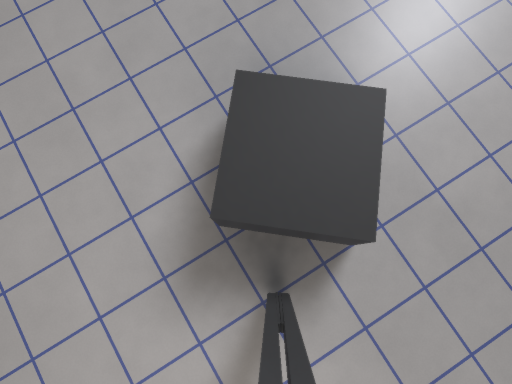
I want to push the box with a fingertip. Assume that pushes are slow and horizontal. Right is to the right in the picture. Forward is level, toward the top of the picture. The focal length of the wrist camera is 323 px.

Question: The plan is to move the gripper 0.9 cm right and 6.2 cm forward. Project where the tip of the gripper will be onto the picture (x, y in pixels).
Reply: [292, 181]

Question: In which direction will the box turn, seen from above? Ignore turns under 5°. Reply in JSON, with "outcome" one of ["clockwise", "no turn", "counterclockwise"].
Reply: {"outcome": "no turn"}
